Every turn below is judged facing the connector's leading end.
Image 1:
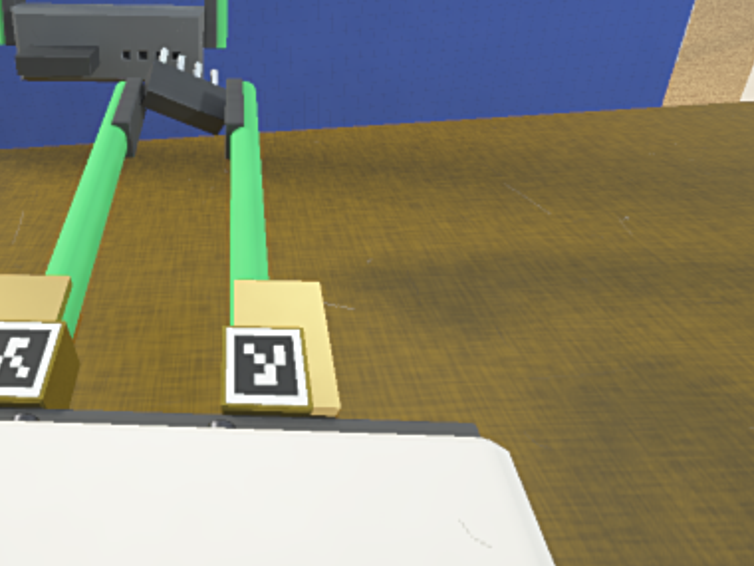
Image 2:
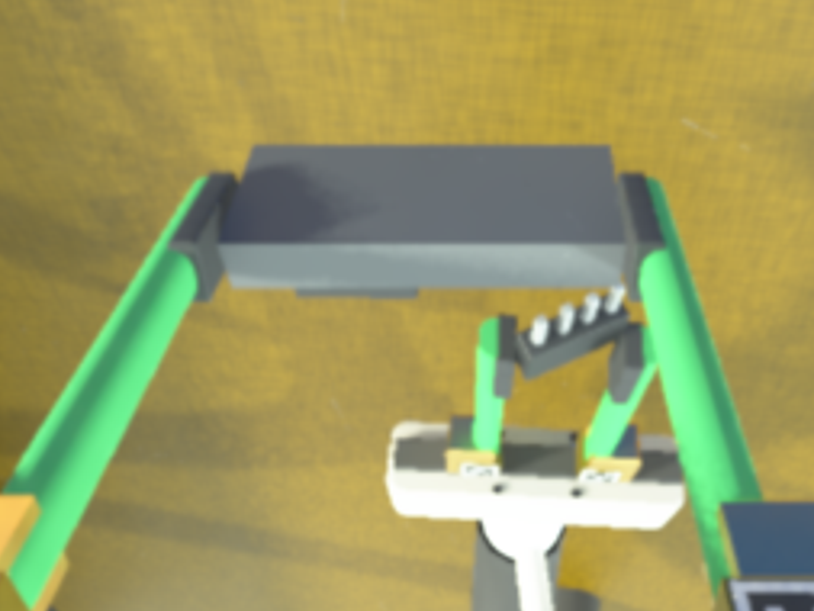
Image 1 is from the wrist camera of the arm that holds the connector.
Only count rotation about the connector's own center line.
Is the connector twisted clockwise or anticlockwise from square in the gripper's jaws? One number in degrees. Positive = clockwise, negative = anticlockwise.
-27
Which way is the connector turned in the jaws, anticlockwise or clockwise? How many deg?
anticlockwise, 27°
